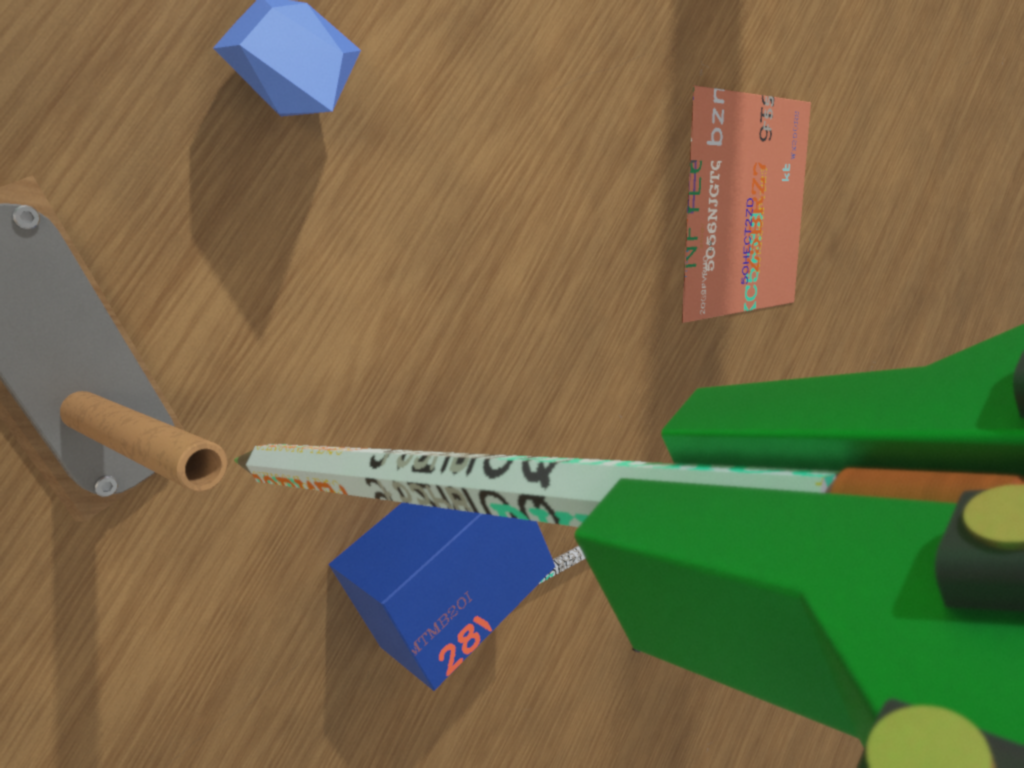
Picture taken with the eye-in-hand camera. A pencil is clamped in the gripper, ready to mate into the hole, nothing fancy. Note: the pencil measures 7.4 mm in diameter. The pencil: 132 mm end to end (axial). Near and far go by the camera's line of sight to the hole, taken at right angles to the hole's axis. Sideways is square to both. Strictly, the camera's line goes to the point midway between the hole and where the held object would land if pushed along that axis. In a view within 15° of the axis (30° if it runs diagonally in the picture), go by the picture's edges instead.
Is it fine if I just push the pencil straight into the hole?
No. Tilt the pencil's rear end 6 deg toward the bottom of the picture and 9 deg further from the camera, pivoting on its leading end. Shift the pencil 3.8 mm toward the bottom of the picture and 4.2 mm further from the camera. Then guide it straight in.
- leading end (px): [235, 460]
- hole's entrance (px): [203, 467]
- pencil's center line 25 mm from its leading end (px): [293, 465]
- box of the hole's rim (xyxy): [184, 448, 221, 485]
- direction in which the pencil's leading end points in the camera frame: [-0.66, 0.05, 0.75]
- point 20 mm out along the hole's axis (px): [249, 488]
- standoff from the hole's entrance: 17.8 mm
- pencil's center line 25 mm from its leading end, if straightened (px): [305, 489]
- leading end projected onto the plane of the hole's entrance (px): [195, 442]
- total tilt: 11 deg
